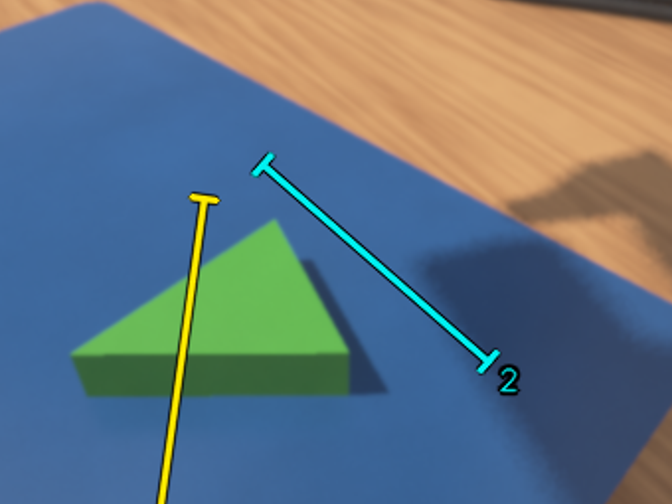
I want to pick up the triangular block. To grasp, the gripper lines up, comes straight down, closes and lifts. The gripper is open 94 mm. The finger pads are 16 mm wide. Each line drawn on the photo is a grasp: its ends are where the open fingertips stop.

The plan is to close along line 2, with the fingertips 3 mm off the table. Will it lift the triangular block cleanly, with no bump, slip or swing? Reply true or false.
false
